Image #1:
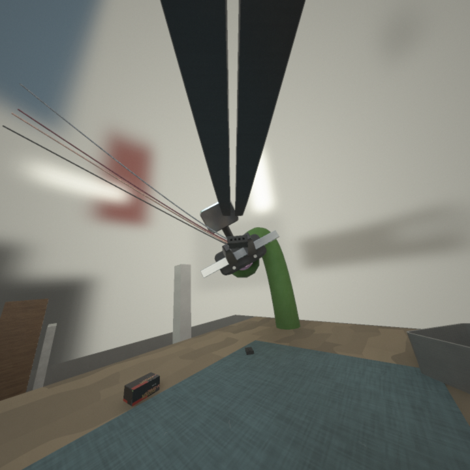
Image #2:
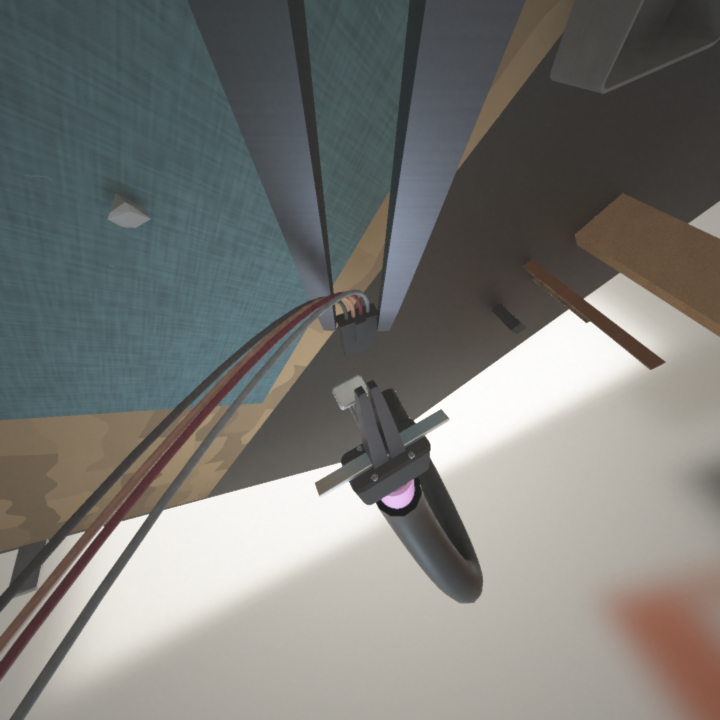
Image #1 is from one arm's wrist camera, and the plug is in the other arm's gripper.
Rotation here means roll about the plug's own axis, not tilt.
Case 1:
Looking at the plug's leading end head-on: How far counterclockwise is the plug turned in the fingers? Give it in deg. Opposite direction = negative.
-22.9

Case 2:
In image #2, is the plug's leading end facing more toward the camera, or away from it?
Away

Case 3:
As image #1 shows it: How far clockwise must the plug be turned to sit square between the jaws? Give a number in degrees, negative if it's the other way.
-22.9

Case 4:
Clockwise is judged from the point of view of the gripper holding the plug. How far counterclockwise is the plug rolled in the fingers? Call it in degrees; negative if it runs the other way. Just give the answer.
22.9
